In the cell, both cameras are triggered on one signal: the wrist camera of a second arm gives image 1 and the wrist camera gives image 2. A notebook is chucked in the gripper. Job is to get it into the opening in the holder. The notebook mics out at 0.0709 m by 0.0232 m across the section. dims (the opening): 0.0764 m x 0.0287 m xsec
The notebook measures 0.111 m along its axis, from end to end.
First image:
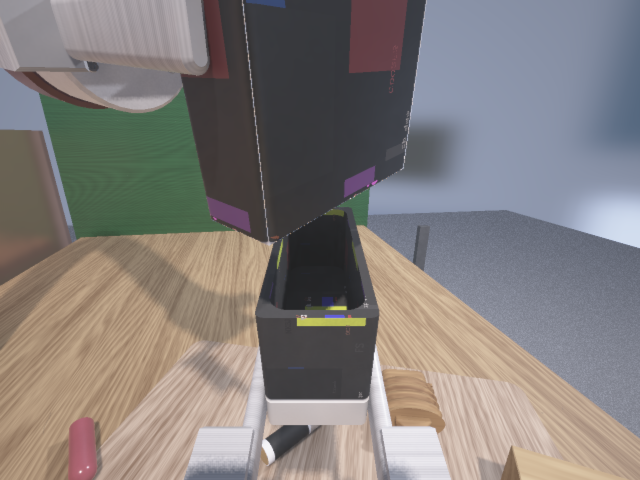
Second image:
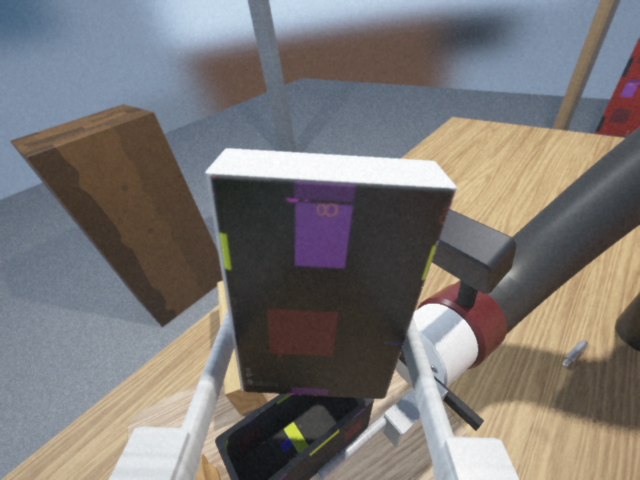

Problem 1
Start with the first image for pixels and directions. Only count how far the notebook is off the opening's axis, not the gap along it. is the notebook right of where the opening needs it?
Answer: yes
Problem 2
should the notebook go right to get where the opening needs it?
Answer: no
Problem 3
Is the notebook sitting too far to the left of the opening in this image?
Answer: No
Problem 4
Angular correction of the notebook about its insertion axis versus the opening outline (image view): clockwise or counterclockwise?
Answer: counterclockwise
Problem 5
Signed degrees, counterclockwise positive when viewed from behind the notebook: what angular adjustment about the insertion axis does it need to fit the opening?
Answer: +38
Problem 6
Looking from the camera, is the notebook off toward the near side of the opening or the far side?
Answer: Near side
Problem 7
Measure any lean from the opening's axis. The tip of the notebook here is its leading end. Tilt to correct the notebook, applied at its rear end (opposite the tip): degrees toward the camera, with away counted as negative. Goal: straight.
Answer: -3°
